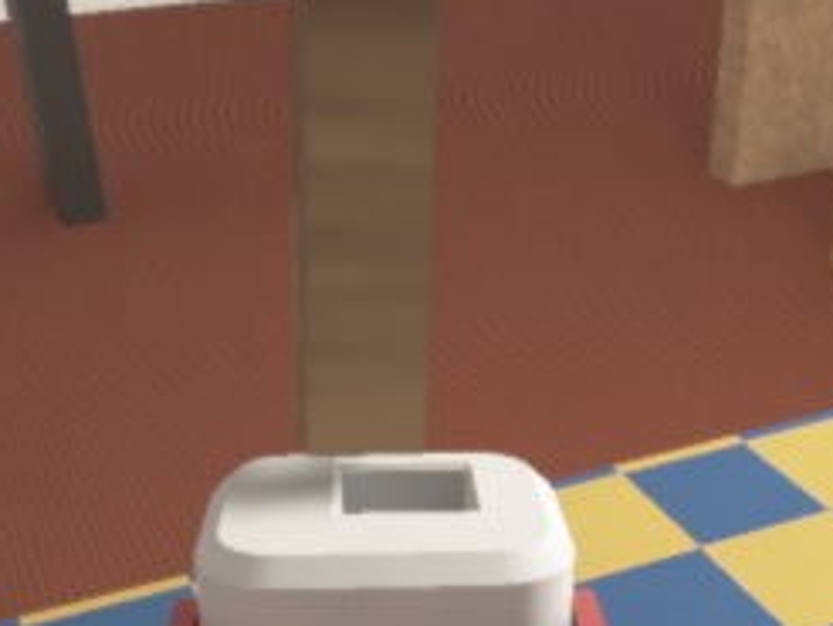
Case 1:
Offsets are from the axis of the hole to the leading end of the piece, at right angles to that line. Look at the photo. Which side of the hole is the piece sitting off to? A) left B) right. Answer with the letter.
A
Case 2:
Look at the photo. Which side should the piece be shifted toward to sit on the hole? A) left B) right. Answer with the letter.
B
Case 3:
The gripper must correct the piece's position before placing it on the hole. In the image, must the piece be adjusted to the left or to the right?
To the right
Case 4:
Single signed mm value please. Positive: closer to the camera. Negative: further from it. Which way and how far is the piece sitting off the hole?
-3
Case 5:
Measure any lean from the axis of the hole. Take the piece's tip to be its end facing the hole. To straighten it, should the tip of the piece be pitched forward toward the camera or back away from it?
The tip should be pitched back away from the camera.
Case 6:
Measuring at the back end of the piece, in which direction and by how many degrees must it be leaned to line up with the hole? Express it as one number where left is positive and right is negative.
+2°
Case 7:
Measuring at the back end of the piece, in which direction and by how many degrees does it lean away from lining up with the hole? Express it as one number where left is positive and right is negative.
-2°
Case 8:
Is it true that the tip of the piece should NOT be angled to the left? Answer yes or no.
yes
